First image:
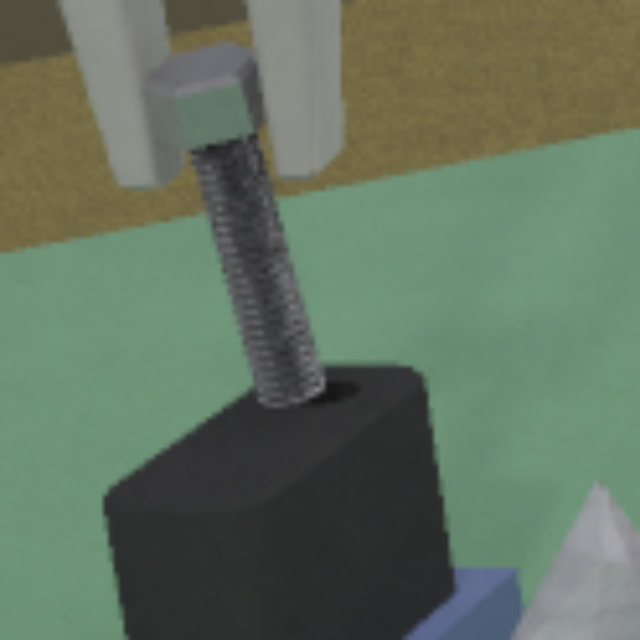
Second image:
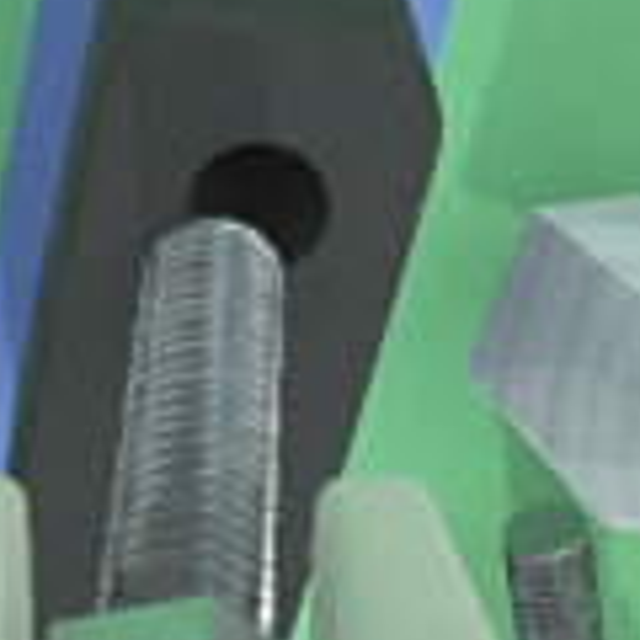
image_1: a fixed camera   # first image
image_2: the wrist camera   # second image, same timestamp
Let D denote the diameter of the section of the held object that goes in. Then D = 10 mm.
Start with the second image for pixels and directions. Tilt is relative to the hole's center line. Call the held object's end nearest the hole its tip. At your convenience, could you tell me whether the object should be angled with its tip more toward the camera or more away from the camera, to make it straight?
Away
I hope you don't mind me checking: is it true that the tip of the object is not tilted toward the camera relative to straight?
No
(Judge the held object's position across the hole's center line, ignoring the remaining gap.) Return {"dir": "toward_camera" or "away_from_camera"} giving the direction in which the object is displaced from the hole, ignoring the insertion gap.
{"dir": "away_from_camera"}
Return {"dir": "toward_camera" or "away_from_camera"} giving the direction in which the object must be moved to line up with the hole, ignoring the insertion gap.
{"dir": "toward_camera"}
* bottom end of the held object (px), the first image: (292, 392)
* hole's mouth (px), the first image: (323, 393)
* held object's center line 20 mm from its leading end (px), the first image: (257, 264)
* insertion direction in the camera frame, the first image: [0.09, 0.93, 0.35]
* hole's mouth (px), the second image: (257, 209)
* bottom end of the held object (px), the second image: (213, 272)
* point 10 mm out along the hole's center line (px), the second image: (263, 274)
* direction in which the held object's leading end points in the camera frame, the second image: [0.05, -0.55, 0.83]
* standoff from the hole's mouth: 1.7 mm
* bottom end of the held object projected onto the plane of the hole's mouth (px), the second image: (213, 261)
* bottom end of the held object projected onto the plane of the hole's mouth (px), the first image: (294, 404)
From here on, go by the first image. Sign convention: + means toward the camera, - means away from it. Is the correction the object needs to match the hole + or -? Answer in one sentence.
The correction is -.
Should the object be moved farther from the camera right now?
Yes
